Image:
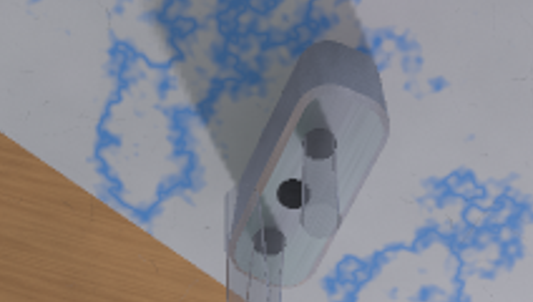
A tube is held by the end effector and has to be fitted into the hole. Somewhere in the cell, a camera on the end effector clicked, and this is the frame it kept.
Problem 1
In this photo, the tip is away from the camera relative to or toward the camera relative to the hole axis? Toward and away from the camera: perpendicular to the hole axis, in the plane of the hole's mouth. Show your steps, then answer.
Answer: Tip at [242, 197], hole at [293, 194]
Gap along the axis ≈ 18.4 mm
Pushed straight in, it lands at [248, 162]
Its miss has a component of 26.6 px toward the camera
Scale that way ≈ 3.43 px/mm
Offset = 26.6 / 3.43 = 7.8 mm
=> toward

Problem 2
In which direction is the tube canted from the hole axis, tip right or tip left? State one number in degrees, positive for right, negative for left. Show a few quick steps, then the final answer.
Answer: Tip at [242, 197]
30 mm back along its center line: [246, 271]
If it were straight, that would be at [230, 270]
The difference has a component of 16.4 px right
At about 4.92 px/mm, that's 16.4 / 4.92 = 3.3 mm
Its tail end leans asin(3.3 / 30) = 6° that way, so its tip points left
=> -6

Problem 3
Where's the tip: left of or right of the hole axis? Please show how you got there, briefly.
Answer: Tip at [242, 197], hole at [293, 194]
Gap along the axis ≈ 18.4 mm
Pushed straight in, it lands at [248, 162]
Its miss has a component of 48.5 px left
Scale that way ≈ 3.84 px/mm
Offset = 48.5 / 3.84 = 12.6 mm
=> left

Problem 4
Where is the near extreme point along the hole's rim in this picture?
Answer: [295, 179]

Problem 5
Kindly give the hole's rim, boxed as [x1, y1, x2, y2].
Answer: [276, 178, 310, 209]
